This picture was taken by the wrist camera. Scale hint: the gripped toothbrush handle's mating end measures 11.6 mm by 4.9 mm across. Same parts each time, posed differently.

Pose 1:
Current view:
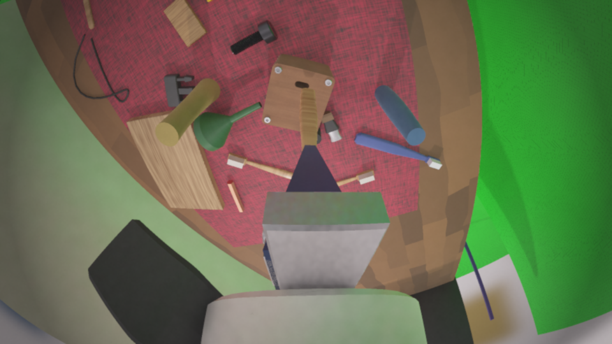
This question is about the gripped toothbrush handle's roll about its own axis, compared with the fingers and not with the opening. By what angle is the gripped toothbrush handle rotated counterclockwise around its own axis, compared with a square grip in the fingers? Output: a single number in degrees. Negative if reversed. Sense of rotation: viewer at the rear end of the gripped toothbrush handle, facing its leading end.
-6
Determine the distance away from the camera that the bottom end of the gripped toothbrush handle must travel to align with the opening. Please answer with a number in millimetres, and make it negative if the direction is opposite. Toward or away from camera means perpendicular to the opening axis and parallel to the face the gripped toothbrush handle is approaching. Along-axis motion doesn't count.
-1.7
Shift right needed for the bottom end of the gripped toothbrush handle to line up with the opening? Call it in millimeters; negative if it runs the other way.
-5.1
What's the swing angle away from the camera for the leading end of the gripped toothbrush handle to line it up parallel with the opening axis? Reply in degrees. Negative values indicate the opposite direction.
0
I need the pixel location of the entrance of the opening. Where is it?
(301, 85)

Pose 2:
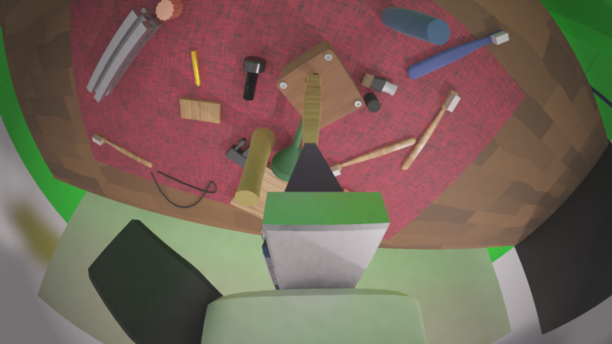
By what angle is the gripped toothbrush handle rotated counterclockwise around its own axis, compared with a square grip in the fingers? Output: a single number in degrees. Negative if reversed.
0
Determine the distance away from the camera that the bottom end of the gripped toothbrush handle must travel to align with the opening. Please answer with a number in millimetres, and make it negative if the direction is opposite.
2.6
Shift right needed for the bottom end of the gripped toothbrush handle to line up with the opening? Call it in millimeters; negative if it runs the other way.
-1.6
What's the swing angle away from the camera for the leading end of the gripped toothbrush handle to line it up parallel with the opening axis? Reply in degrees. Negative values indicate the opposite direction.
4
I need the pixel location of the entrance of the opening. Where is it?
(312, 78)

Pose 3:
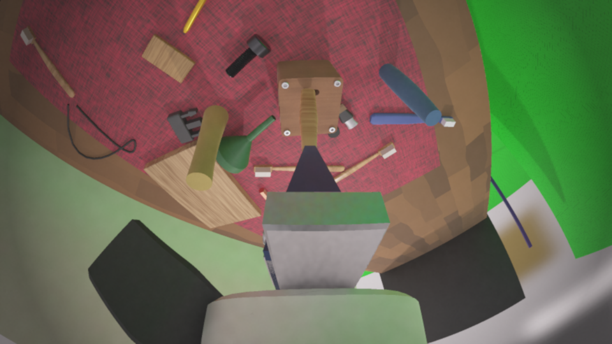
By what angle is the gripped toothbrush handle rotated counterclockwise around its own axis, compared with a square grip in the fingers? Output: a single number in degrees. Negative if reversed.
0
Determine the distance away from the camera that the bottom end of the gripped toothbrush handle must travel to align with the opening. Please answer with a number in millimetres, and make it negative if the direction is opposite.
4.6
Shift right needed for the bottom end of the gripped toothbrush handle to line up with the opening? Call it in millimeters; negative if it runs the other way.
2.7
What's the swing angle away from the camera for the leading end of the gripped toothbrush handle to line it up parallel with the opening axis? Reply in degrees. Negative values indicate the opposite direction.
-9
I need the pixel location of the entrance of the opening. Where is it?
(312, 92)

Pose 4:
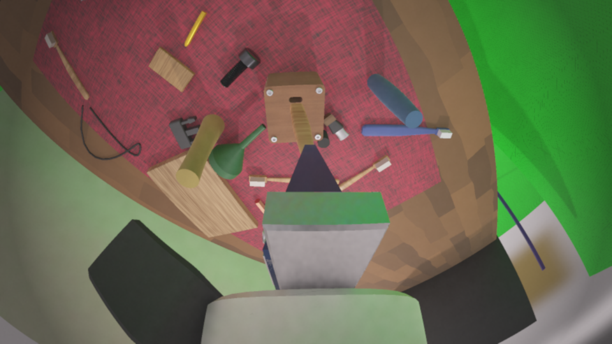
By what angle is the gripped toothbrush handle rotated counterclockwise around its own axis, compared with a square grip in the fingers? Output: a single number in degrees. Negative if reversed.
0
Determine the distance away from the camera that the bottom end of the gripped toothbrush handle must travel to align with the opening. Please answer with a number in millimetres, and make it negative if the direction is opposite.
0.2
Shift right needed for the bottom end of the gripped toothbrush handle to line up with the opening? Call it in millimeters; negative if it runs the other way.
0.1
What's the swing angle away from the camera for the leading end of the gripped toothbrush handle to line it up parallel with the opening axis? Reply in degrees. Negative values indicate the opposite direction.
-6
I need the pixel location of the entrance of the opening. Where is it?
(295, 99)

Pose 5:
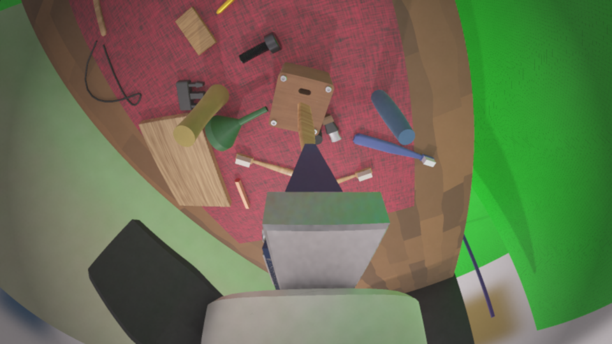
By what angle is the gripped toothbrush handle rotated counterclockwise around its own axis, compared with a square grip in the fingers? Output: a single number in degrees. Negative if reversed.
-24
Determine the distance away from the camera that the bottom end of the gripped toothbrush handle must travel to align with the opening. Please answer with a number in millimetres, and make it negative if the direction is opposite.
-2.2
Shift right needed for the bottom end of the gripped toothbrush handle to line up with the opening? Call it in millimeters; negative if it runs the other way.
0.5
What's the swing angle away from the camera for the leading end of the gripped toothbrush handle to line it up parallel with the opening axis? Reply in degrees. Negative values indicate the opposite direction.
-6
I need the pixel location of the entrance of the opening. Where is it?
(304, 91)

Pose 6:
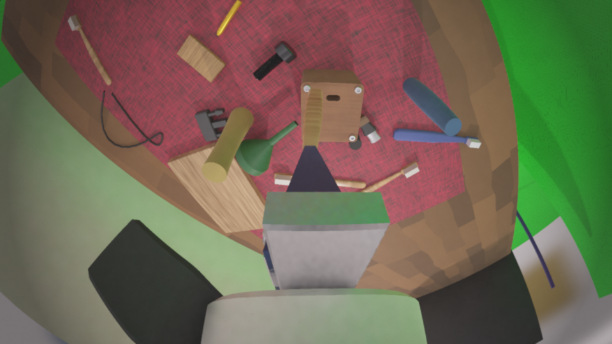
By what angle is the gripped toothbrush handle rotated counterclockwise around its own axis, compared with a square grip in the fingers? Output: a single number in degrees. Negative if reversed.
0
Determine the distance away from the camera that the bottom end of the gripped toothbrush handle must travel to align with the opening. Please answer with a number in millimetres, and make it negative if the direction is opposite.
11.5
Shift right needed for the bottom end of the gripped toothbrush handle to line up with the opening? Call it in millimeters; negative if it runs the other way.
13.8
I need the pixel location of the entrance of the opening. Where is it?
(333, 98)

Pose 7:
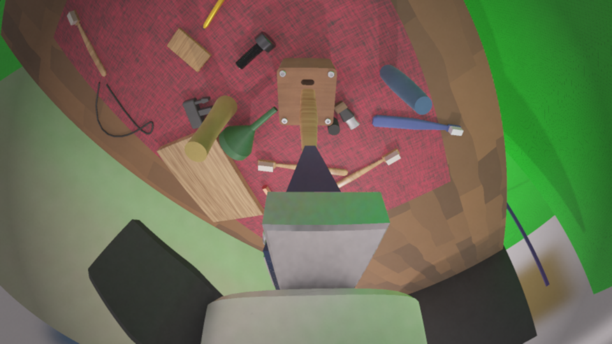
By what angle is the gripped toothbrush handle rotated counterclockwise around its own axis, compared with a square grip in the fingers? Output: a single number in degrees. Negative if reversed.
0
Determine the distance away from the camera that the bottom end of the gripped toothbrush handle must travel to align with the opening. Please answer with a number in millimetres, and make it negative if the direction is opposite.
0.0
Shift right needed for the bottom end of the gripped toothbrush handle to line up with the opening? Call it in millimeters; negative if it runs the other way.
0.0
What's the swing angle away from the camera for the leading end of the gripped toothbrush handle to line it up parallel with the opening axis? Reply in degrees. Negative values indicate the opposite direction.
0
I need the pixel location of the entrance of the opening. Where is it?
(307, 82)

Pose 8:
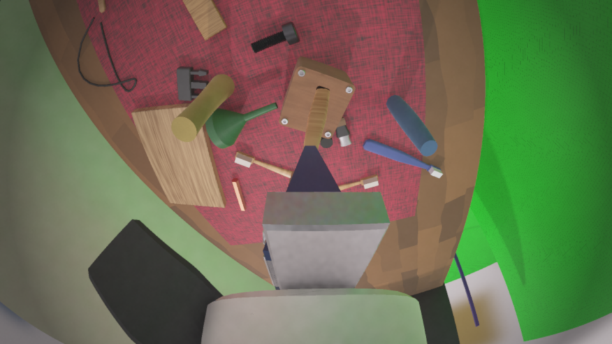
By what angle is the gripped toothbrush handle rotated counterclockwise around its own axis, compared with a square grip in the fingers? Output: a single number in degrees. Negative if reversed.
0
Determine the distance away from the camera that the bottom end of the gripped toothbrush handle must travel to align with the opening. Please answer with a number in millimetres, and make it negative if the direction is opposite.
3.1
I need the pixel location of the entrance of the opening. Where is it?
(323, 90)
